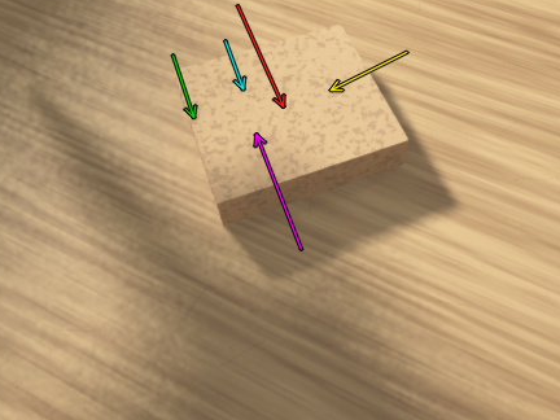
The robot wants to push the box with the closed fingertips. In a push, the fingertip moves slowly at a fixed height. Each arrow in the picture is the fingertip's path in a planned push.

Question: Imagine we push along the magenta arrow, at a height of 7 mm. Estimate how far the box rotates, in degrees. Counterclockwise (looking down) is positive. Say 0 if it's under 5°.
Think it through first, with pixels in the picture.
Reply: The push goes from (301, 249) to (256, 134).
In the picture, it goes mostly up.
The center of mass is at (286, 116). Projected to the push's height, it's at (287, 121).
The push's line passes left of the center of mass.
Pushing up, left of the center of mass, turns it clockwise.
Answer: -21
